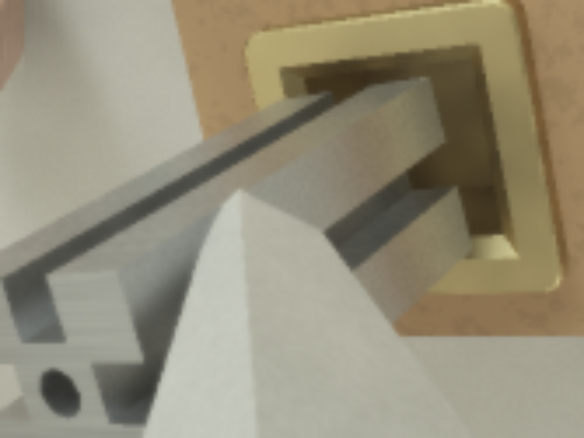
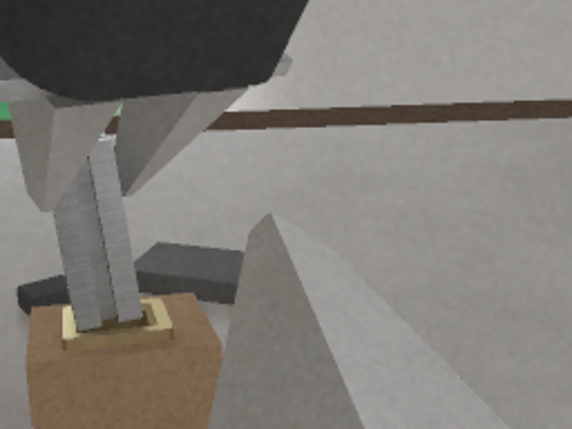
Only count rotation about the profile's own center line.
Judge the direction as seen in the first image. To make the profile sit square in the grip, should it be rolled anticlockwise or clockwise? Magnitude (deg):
30.6 degrees anticlockwise
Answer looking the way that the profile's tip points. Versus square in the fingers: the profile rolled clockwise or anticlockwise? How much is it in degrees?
30.6 degrees clockwise
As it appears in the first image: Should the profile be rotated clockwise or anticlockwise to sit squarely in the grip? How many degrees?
30.6 degrees anticlockwise
